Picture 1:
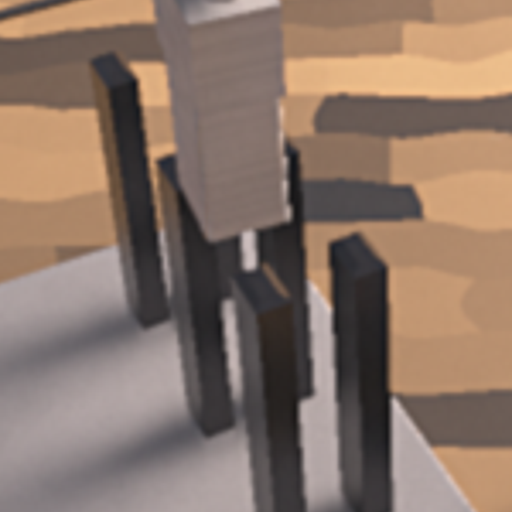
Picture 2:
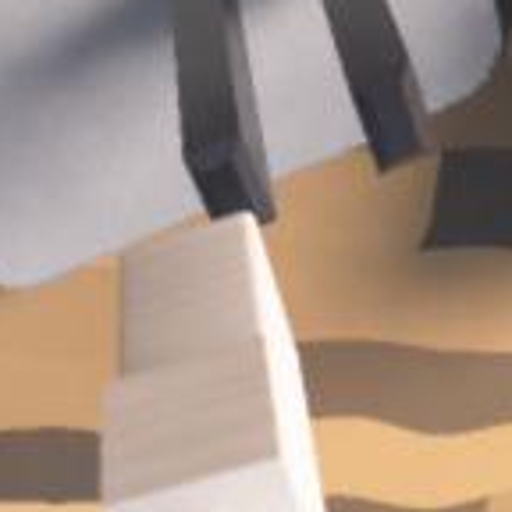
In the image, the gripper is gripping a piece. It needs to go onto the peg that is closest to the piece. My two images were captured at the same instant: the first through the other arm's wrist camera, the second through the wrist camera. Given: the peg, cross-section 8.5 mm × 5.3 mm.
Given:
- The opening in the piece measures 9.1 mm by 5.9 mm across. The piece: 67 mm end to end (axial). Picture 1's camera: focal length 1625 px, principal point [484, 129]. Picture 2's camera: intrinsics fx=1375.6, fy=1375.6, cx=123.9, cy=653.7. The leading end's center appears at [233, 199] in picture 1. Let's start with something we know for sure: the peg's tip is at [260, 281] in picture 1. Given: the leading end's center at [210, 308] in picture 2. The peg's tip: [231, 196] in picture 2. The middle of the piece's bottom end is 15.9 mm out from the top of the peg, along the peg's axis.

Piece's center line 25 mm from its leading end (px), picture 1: [217, 37]
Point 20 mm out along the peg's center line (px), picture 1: [250, 165]
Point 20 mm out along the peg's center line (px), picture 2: [246, 316]
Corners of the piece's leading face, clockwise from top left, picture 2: [115, 252], [250, 207], [298, 361], [173, 400]
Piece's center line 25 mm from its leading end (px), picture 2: [227, 506]
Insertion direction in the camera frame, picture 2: [0.00, -0.69, 0.73]
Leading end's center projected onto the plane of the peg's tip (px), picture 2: [201, 215]
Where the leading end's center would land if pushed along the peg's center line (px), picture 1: [241, 290]

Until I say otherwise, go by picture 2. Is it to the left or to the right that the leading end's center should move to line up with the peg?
Right

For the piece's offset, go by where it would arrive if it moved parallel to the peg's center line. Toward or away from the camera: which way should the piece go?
Toward the camera

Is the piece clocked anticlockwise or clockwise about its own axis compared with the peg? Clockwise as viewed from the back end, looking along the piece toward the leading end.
Clockwise

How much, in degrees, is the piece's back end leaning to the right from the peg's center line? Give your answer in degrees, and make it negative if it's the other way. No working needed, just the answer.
0

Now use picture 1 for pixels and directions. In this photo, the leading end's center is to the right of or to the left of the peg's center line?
Left
